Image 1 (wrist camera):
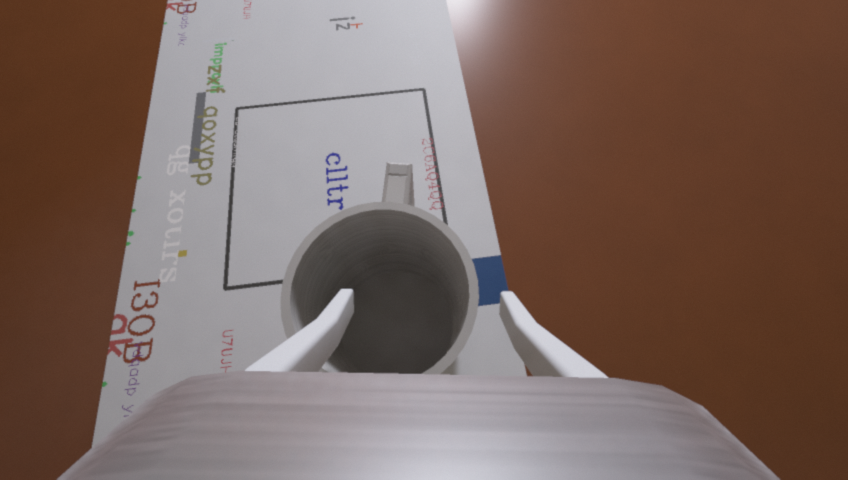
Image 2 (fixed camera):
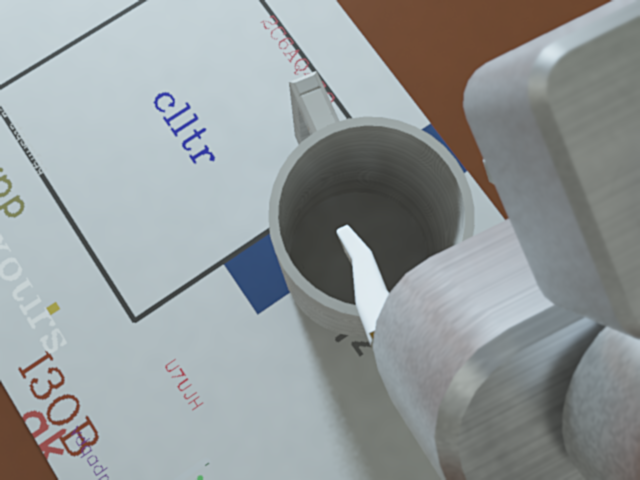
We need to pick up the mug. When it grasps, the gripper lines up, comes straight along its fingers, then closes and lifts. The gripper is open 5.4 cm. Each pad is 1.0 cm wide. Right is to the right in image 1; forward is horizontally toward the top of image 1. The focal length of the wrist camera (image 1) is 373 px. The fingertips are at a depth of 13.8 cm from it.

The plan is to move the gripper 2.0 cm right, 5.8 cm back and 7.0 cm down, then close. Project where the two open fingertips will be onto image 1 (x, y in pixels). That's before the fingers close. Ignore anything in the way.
(411, 447) and (522, 450)

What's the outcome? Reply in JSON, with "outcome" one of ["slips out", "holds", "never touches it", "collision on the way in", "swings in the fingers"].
{"outcome": "never touches it"}

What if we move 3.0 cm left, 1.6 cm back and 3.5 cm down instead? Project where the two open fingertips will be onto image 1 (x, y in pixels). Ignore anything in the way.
(298, 353) and (420, 356)

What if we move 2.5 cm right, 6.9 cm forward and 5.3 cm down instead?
(422, 199) and (517, 201)

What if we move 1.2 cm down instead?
(359, 307) and (494, 310)

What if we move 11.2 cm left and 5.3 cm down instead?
(150, 323) and (257, 325)

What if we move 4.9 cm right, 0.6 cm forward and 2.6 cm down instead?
(477, 299) and (600, 301)

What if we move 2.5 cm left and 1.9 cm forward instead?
(292, 252) and (431, 254)

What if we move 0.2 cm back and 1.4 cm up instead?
(346, 298) and (507, 301)
